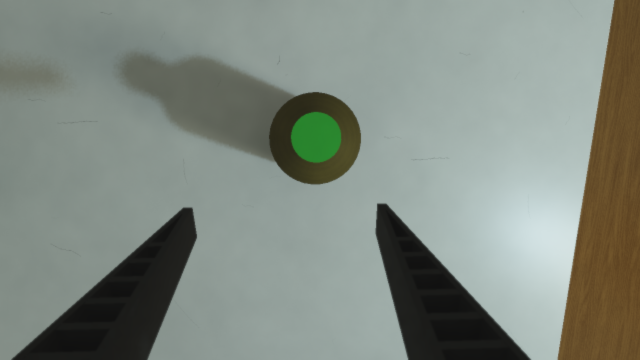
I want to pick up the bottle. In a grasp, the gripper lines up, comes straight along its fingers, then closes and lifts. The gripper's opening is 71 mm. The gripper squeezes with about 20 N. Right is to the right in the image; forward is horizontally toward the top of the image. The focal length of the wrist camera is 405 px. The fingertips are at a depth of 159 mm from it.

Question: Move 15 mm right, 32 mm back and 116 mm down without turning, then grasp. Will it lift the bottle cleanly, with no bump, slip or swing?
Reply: No

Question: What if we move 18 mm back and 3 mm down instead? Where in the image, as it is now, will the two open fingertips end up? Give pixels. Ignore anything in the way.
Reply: [197, 264] and [374, 260]

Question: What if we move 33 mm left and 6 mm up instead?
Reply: [101, 227] and [292, 222]

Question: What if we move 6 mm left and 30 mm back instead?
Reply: [180, 297] and [359, 293]

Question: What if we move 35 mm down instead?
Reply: [215, 208] and [364, 205]
